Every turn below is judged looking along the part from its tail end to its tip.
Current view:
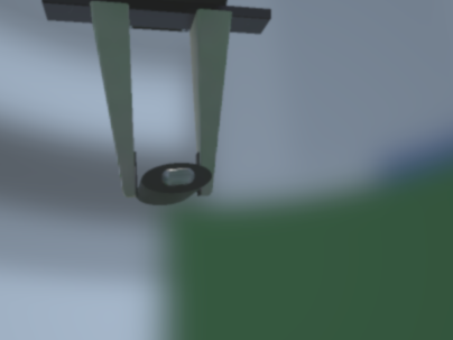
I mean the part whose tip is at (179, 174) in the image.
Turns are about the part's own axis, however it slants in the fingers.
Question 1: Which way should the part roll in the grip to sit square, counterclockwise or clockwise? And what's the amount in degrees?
counterclockwise, 4°
